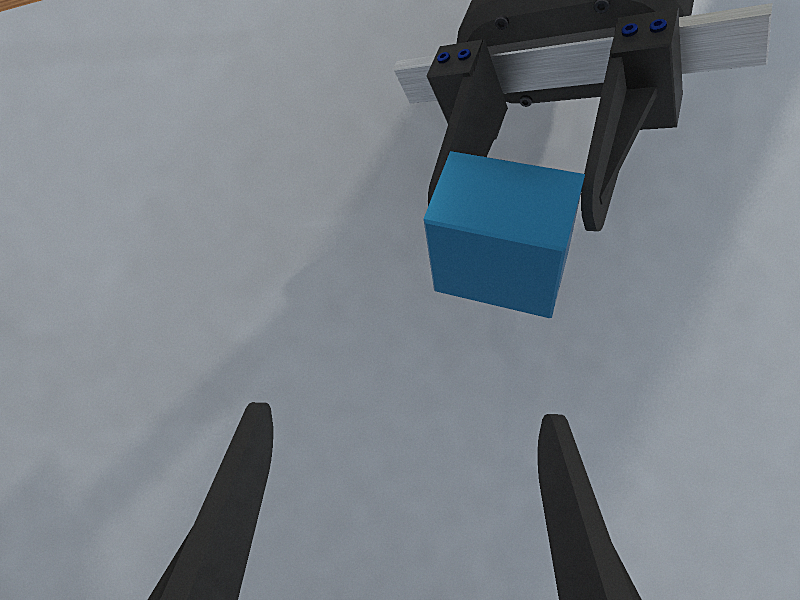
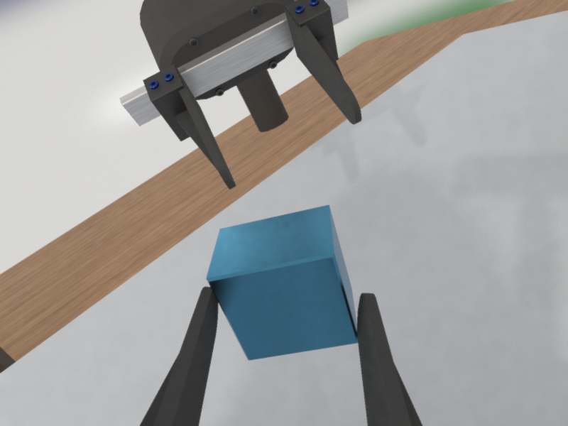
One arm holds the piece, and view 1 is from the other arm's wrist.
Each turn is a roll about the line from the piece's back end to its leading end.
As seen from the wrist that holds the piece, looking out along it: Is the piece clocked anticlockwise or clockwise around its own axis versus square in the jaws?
anticlockwise
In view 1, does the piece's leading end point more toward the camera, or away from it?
toward
